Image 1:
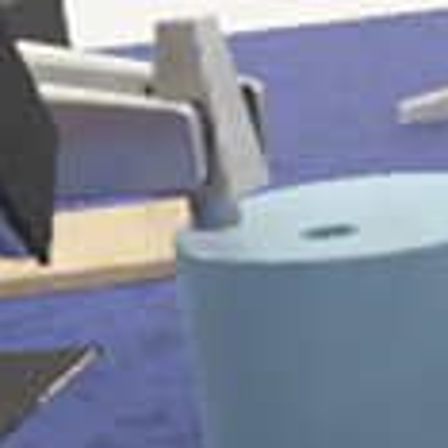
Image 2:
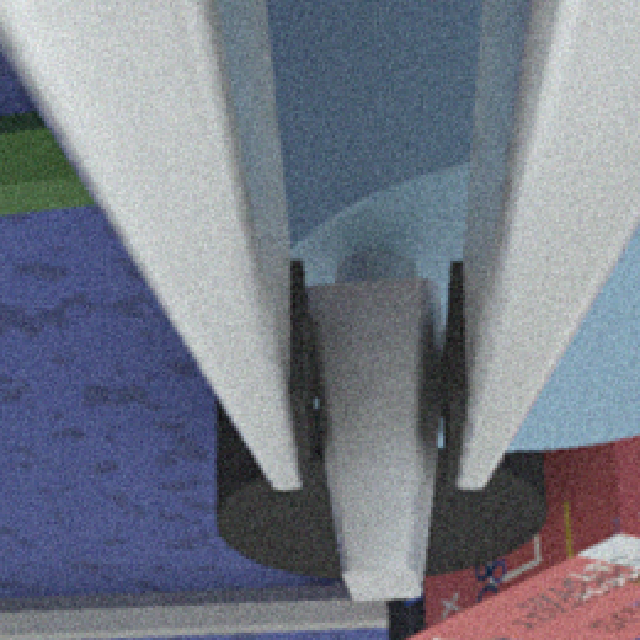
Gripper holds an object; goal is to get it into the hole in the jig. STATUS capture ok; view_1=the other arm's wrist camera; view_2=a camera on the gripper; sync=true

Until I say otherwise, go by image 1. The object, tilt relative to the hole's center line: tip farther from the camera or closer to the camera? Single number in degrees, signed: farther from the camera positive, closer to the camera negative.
+1
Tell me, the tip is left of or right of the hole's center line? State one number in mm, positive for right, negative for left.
-14.7
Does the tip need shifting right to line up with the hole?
yes
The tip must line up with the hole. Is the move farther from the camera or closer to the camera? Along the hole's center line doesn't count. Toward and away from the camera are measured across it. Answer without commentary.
closer
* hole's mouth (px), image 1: (329, 231)
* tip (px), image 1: (216, 225)
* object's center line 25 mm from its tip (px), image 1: (188, 36)
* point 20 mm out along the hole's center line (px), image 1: (309, 79)
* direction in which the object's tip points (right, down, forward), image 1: [0.08, 0.93, 0.36]
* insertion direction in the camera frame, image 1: [0.09, 0.94, 0.34]
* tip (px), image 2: (376, 271)
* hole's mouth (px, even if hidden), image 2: (421, 346)
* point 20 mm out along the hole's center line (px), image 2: (431, 546)
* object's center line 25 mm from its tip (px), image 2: (382, 555)
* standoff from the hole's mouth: 1.5 mm
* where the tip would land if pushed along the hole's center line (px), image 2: (375, 255)
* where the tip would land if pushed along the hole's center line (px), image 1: (218, 236)
